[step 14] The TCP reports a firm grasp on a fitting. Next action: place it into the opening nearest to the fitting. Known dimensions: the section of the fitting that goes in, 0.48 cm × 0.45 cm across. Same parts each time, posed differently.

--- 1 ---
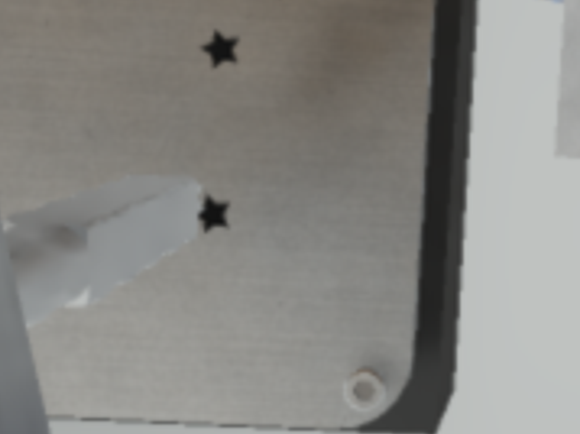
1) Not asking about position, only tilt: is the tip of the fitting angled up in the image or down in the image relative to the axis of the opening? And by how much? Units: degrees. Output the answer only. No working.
6 degrees up
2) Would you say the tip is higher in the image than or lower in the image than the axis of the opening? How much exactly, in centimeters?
0.23 cm higher
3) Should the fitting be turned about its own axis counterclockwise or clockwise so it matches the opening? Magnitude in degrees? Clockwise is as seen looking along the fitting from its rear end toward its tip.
1 degree clockwise
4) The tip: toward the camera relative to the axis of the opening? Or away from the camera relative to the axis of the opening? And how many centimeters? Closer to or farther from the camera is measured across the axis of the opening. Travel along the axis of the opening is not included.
0.07 cm toward
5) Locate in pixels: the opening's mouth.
x=212, y=214
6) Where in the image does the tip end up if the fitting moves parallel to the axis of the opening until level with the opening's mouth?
x=216, y=195

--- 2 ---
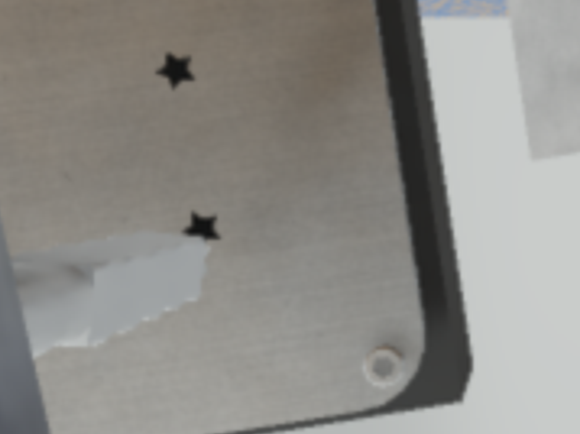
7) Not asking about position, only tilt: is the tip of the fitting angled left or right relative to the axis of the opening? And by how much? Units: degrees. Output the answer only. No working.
2 degrees left
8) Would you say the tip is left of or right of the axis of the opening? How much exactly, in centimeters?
0.32 cm right
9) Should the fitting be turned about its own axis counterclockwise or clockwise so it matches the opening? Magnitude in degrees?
15 degrees counterclockwise
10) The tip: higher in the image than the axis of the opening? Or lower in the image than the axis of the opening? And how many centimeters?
0.30 cm lower
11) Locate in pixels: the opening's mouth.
x=201, y=229
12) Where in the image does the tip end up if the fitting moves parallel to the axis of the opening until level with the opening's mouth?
x=227, y=252

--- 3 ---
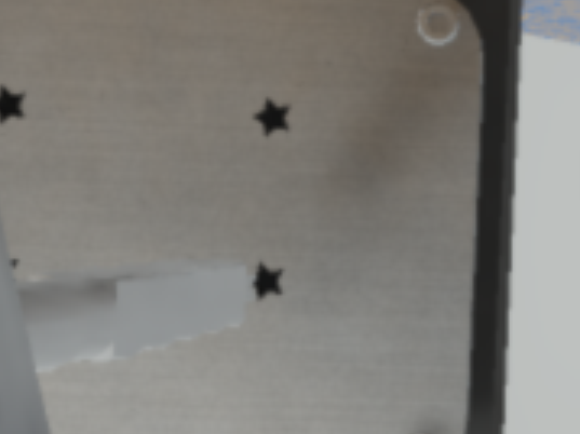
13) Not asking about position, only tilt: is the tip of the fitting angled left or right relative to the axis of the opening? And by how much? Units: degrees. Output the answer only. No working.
0 degrees
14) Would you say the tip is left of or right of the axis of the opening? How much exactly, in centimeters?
0.00 cm
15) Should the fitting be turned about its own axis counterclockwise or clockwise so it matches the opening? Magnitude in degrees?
0 degrees
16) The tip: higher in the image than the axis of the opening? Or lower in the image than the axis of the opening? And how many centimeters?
0.00 cm
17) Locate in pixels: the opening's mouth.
x=265, y=281
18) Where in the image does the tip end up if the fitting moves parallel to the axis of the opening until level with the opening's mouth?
x=265, y=281

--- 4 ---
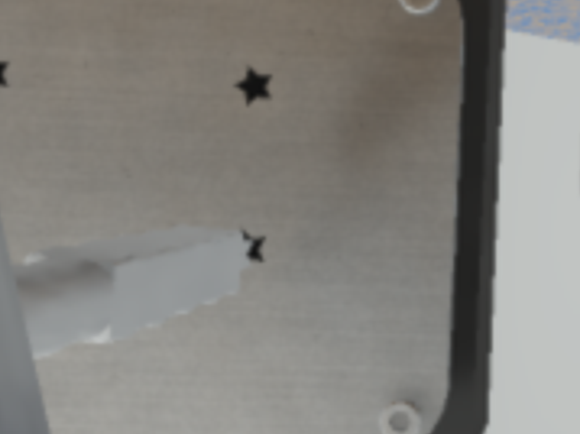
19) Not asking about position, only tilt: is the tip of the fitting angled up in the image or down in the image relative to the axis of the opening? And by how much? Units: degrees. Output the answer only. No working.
3 degrees up
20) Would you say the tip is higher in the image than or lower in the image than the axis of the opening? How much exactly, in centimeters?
0.02 cm lower
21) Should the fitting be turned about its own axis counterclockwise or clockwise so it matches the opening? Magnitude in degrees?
3 degrees counterclockwise
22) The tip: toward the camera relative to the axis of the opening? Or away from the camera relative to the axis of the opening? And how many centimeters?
0.20 cm toward
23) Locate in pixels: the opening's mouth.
x=247, y=248
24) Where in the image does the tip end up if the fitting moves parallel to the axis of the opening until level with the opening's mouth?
x=263, y=249

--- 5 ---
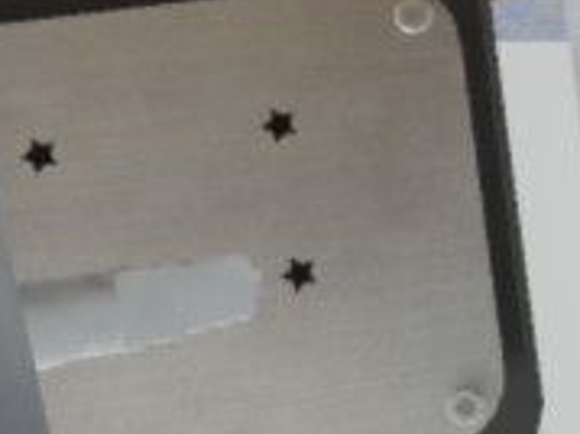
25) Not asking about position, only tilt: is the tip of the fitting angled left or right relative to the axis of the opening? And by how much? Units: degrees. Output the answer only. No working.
0 degrees
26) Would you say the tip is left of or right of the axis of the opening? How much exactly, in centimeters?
0.00 cm
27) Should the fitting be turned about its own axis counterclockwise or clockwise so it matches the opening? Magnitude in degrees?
0 degrees
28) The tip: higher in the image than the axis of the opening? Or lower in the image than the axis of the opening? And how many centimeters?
0.01 cm lower
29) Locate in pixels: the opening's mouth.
x=299, y=274
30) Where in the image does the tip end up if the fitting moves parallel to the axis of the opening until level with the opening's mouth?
x=299, y=274

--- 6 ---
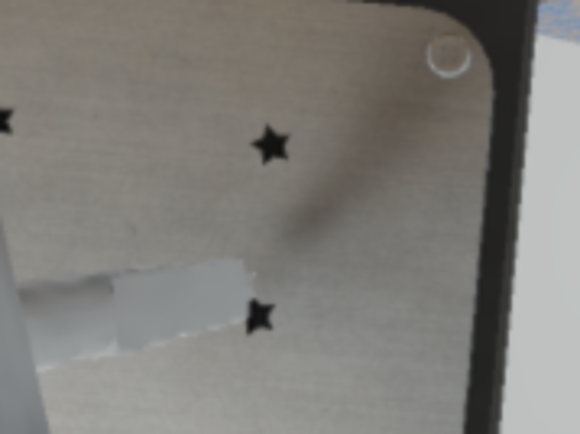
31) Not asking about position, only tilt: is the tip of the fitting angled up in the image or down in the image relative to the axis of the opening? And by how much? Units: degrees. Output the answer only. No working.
0 degrees
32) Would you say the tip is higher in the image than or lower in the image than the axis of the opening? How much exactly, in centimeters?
0.39 cm higher
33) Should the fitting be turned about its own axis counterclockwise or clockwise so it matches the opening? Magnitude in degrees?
10 degrees clockwise
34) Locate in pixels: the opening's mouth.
x=256, y=315
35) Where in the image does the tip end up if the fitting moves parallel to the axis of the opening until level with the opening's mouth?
x=252, y=283

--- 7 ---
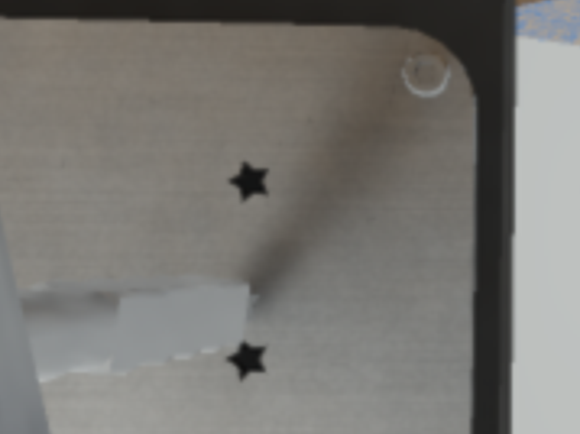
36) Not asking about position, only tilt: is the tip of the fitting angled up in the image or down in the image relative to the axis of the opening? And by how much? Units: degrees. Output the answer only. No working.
2 degrees down
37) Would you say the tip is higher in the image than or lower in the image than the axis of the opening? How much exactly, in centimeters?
0.62 cm higher
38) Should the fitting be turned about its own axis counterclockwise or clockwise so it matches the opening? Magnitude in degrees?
6 degrees counterclockwise
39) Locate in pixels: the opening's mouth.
x=247, y=359
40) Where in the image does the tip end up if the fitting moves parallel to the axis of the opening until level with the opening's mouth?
x=241, y=305
